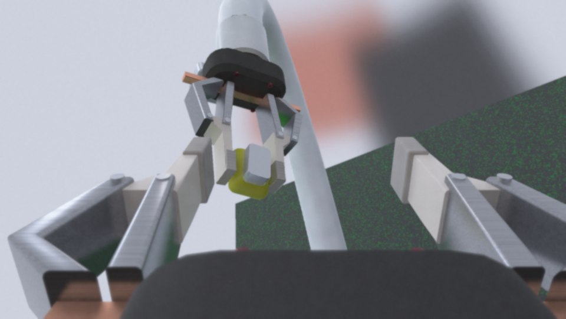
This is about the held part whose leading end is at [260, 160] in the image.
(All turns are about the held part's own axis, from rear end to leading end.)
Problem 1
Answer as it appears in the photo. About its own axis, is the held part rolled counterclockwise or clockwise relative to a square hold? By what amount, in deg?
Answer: clockwise, 6 degrees
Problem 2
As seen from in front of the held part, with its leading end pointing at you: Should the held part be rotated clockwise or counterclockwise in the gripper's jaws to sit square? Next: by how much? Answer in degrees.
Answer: counterclockwise, 6 degrees
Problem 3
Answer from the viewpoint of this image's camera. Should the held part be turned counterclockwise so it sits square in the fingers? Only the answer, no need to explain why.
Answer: yes
